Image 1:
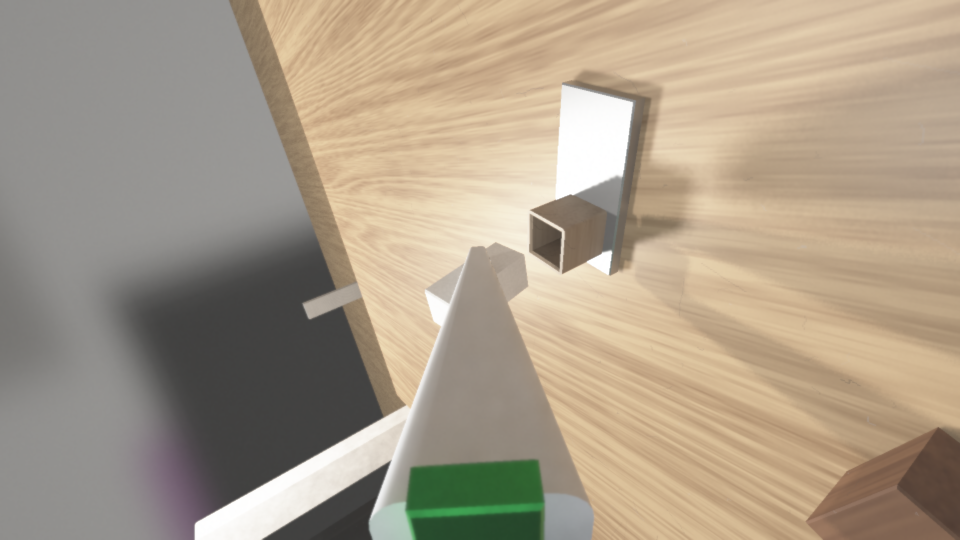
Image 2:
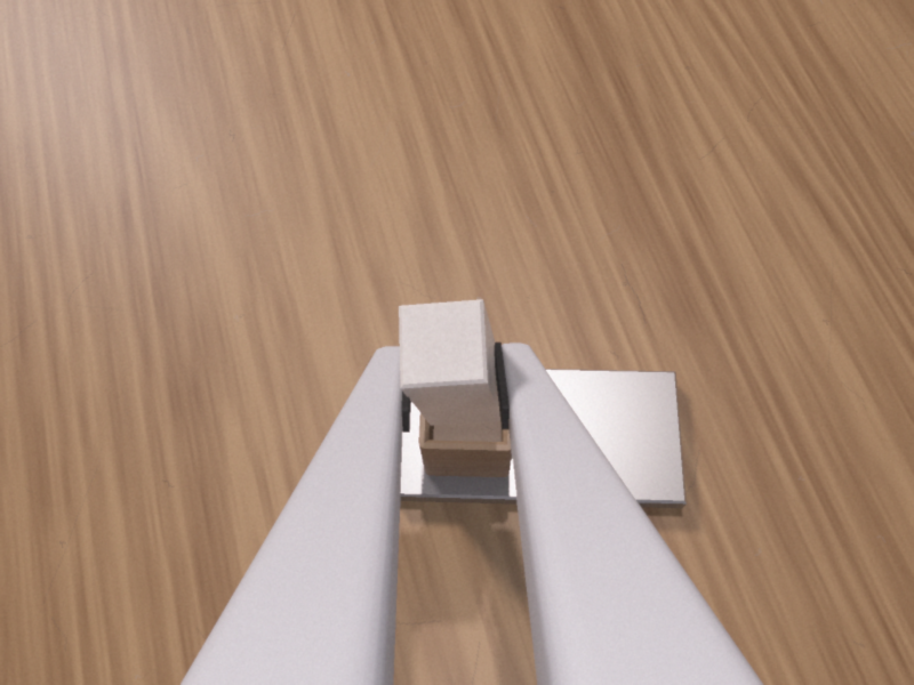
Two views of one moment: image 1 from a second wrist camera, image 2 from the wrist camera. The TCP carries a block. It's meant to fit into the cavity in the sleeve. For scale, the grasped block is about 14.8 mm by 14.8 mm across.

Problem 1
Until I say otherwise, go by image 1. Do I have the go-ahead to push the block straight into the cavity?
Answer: Not yet. Swing the block's back end 9.4° up in the image and 3.1° farther from the camera, pivoting on its leading end. Turn it 3.5° clockwise, as seen from its back end. Shift the block 2.3 mm up in the image and 2.5 mm farther from the camera. Then slide it straight in.
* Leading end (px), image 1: (513, 263)
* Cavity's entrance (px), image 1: (544, 242)
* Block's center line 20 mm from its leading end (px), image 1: (474, 290)
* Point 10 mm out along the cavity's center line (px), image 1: (525, 251)
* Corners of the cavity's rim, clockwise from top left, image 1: (531, 216), (560, 232), (558, 269), (530, 251)
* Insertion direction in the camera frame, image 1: [0.82, -0.37, 0.44]
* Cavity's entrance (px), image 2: (466, 404)
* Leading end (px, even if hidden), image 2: (464, 388)
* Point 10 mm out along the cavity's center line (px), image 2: (466, 388)
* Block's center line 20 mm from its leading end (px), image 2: (453, 365)
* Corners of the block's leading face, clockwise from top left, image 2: (431, 359), (495, 355), (498, 418), (433, 422)
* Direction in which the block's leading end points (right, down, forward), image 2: [0.12, 0.28, 0.95]
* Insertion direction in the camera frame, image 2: [0.03, 0.42, 0.91]
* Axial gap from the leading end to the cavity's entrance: 18.7 mm
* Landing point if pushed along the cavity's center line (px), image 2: (466, 418)
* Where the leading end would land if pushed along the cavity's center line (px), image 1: (550, 246)

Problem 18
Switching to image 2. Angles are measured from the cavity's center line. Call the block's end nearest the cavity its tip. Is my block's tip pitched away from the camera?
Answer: Yes.
